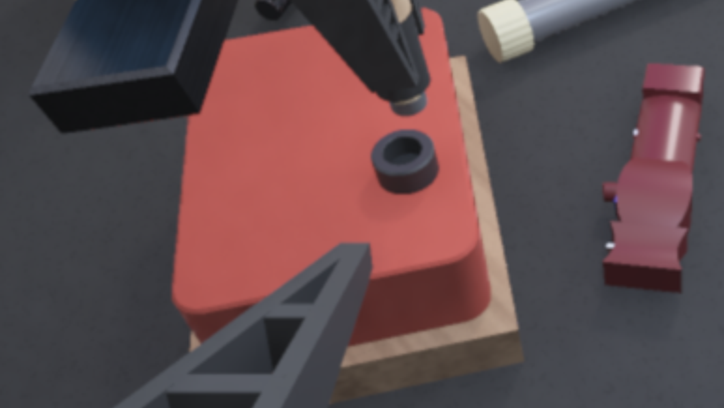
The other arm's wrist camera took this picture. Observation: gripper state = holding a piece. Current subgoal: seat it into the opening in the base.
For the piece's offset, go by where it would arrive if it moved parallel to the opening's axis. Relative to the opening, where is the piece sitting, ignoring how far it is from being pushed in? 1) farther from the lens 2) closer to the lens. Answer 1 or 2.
2
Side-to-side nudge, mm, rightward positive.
-4 mm
